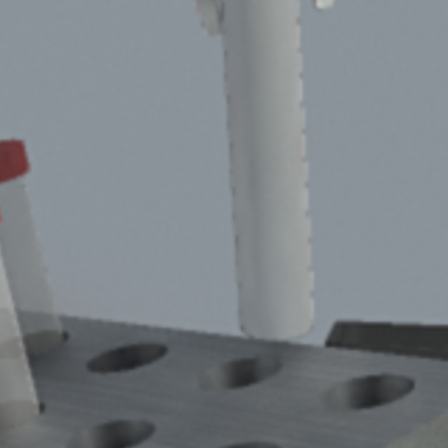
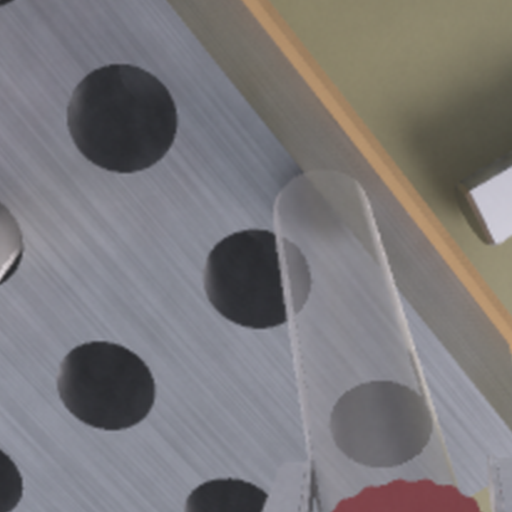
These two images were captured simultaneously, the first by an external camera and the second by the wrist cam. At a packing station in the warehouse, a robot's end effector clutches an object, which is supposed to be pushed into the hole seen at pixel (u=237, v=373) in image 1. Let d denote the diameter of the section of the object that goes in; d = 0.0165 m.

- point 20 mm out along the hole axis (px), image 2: [244, 329]
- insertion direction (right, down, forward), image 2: [-0.02, -0.44, 0.90]
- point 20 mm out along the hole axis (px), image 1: [216, 286]
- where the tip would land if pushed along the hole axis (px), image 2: [321, 203]

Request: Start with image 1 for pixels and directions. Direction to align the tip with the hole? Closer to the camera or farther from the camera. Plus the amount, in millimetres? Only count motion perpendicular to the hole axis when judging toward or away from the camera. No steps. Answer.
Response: closer, 15.4 mm
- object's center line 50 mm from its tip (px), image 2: [358, 375]
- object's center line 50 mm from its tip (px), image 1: [265, 115]
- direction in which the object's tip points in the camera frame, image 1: [0.09, 0.97, 0.22]
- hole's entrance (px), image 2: [256, 279]
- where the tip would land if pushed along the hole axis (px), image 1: [280, 343]
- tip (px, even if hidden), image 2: [320, 210]
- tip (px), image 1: [277, 329]
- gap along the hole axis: 3.3 mm

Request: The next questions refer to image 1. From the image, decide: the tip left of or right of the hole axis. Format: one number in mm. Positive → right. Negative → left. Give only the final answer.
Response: 10.7

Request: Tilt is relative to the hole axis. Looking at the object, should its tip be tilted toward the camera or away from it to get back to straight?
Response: toward

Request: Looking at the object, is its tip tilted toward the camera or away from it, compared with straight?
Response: away

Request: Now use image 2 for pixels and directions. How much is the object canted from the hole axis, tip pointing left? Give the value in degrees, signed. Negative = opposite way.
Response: 10

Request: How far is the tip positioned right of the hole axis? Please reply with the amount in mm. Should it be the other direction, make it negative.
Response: 8.4
